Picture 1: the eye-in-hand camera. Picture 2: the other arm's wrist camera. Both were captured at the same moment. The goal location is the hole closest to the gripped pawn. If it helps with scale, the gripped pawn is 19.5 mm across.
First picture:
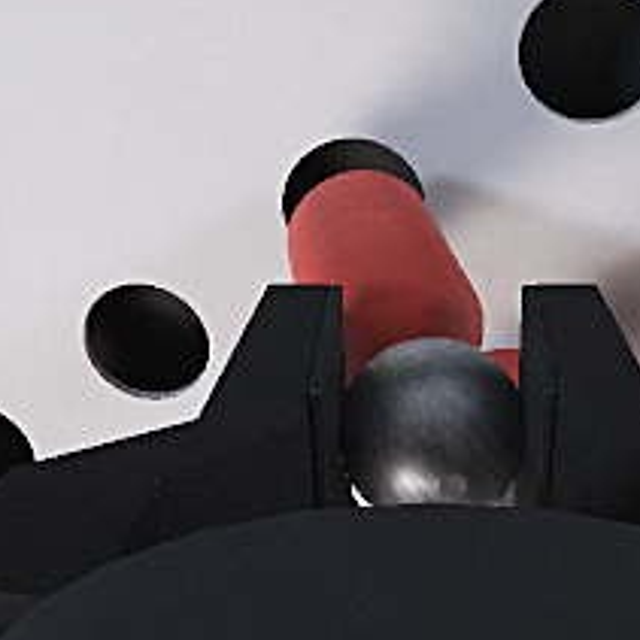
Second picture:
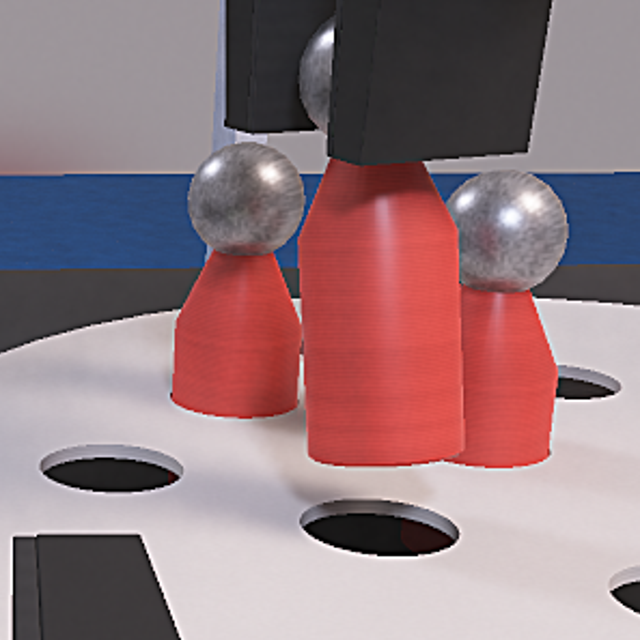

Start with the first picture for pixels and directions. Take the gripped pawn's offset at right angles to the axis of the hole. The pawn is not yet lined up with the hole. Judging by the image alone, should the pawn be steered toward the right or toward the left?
Toward the left

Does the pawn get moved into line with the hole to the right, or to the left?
left

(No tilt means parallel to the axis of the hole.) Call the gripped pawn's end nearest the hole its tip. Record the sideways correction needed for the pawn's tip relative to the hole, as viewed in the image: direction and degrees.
Right, 11°

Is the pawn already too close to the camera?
No

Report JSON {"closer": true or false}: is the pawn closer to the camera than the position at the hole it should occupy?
{"closer": false}

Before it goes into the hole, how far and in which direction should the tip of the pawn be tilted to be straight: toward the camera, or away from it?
3° toward the camera

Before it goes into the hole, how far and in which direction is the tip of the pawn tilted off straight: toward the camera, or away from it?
3° away from the camera
